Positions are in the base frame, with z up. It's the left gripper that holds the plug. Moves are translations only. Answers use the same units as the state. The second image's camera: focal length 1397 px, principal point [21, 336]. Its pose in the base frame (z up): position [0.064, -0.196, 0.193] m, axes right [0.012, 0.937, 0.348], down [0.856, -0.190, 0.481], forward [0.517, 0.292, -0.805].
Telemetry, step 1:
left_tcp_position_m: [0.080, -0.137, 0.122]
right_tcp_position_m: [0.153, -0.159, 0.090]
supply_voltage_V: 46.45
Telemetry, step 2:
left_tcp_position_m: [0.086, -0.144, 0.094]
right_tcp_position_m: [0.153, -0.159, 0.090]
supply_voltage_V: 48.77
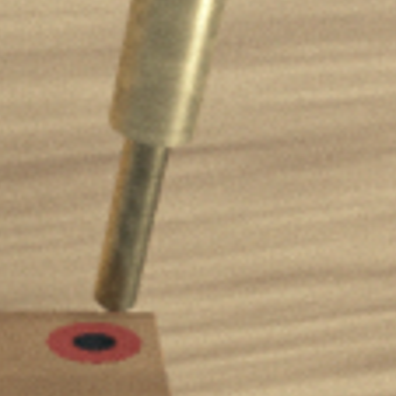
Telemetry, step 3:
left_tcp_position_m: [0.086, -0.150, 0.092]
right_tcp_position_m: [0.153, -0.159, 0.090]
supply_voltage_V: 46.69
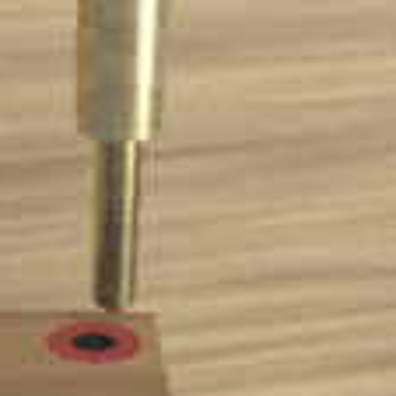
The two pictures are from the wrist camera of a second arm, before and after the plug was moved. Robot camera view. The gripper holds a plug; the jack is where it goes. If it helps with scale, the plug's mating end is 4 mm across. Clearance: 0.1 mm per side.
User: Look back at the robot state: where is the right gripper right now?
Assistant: [0.153, -0.159, 0.090]
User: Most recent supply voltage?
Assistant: 46.69 V
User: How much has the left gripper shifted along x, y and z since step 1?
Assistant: [0.006, -0.013, -0.030]
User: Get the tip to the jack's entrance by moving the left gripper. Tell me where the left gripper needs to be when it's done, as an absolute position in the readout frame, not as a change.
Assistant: [0.090, -0.152, 0.092]
